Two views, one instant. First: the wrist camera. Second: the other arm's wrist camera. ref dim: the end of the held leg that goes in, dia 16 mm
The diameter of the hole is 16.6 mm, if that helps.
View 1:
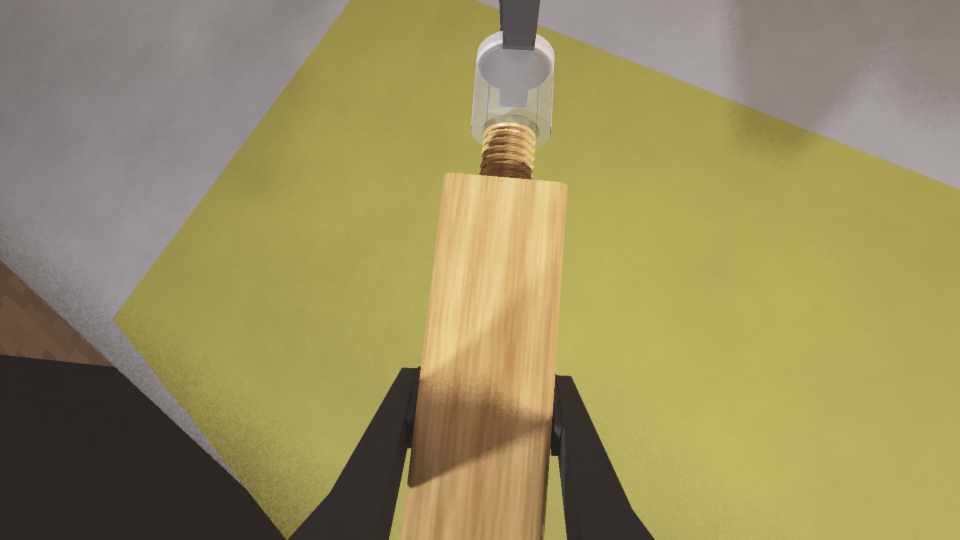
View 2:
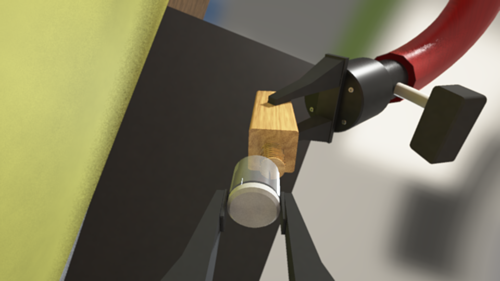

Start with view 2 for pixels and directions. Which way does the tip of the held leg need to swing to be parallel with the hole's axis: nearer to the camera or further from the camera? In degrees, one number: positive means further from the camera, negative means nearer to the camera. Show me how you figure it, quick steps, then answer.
Tip at x=272, y=169
50 mm back along its center line: x=272, y=133
If it were straight, that would be at x=272, y=132
The difference has a component of 1.5 px further from the camera
At about 1.16 px/mm, that's 1.5 / 1.16 = 1.3 mm
Its tail end leans asin(1.3 / 50) = 1° that way, so its tip points nearer to the camera
Final answer: 1

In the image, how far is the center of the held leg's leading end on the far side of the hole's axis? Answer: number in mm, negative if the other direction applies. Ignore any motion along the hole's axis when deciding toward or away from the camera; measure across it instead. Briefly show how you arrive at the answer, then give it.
View 2: tip at x=272, y=169, hole at x=256, y=174
View 1: tip at x=509, y=135, hole at x=510, y=131
Let g be the gap along the axis, d the offset away from view 2's camera, and s the offset to the right in view 2
s ≈ 9.4 mm
In view 2 it looks 4.0 mm out along the axis: 0.58 g - 0.81 d + 0.04 s = 4.0
In view 1 it looks 1.0 mm out along the axis: 0.85 g - 0.02 d - 0.52 s = 1.0
Solving: g = 6.9 mm, d = 0.5 mm
Final answer: 0.5
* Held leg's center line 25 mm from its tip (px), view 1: x=502, y=212
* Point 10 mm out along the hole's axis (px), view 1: x=509, y=159
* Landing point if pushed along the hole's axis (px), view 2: x=272, y=176
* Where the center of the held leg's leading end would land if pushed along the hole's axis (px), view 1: x=511, y=114
